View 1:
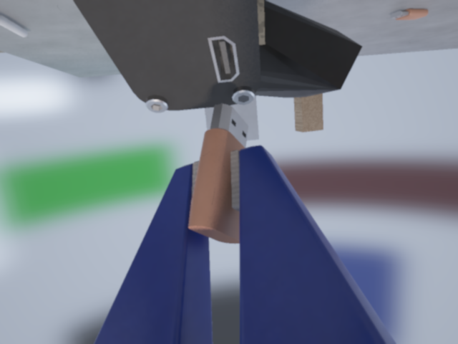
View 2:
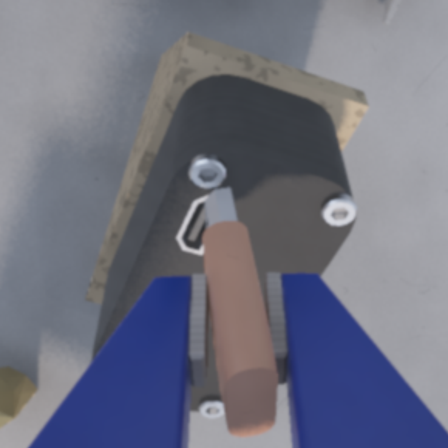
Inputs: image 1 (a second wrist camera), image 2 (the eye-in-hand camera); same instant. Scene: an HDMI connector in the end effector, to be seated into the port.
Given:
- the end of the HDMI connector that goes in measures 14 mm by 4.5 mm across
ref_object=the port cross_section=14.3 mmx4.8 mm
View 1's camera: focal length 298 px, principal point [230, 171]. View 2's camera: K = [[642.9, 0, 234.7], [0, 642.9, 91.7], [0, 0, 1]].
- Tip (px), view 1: [234, 117]
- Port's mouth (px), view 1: [225, 60]
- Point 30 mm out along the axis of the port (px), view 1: [227, 163]
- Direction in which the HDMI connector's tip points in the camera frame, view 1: [0.13, -0.91, 0.40]
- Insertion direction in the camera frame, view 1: [-0.02, -0.91, 0.41]
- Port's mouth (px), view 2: [200, 224]
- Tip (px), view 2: [218, 216]
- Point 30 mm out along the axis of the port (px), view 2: [194, 358]
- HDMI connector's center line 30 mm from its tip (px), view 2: [246, 376]
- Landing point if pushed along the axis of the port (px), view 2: [218, 180]
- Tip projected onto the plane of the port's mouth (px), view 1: [233, 89]
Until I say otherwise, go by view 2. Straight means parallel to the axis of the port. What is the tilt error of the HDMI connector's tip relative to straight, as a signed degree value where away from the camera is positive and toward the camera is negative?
-4°
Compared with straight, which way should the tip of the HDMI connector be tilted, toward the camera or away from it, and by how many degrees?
Away from the camera, 4°
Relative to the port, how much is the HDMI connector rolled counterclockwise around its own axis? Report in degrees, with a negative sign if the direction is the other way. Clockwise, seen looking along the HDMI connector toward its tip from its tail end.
23
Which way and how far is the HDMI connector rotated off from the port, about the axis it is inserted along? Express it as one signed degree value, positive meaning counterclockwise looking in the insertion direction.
+23°
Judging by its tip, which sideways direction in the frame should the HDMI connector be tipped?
Right
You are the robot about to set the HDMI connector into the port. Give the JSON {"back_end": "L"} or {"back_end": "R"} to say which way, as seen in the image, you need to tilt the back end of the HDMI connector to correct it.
{"back_end": "L"}
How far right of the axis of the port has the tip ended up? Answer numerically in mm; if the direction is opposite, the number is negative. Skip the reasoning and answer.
3.3
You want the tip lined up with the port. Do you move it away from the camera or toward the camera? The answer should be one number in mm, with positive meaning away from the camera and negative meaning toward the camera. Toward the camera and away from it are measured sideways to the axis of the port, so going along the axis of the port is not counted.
11.4
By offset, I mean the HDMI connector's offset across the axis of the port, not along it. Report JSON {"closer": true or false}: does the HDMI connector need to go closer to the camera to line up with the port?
{"closer": false}
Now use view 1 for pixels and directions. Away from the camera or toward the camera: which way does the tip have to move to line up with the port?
Toward
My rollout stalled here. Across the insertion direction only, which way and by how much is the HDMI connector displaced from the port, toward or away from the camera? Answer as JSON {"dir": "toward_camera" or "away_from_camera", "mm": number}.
{"dir": "away_from_camera", "mm": 11.7}
